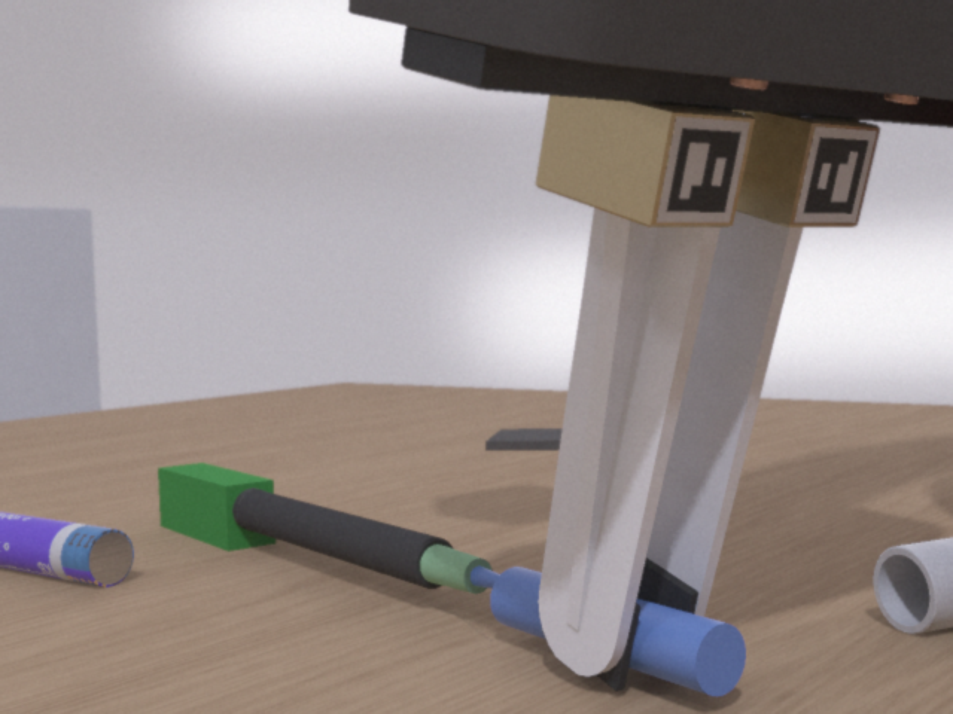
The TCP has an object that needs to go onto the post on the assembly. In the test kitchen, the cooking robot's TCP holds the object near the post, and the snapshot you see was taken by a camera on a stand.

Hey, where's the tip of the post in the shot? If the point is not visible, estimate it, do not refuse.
(508, 585)
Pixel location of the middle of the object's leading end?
(513, 596)
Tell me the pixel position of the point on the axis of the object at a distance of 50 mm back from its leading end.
(696, 652)
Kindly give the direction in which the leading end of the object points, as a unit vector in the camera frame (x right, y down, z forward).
[-0.58, -0.02, 0.81]
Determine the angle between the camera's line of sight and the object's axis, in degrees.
39 degrees
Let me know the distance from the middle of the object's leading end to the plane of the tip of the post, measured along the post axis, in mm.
2.3 mm
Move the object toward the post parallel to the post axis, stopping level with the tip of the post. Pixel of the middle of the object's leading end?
(506, 594)
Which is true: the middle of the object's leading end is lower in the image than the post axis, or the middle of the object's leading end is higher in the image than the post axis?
Lower
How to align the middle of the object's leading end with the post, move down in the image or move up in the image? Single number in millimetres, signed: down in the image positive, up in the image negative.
-1.9
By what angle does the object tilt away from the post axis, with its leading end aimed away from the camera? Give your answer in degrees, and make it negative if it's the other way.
0
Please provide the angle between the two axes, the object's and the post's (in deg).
0 degrees
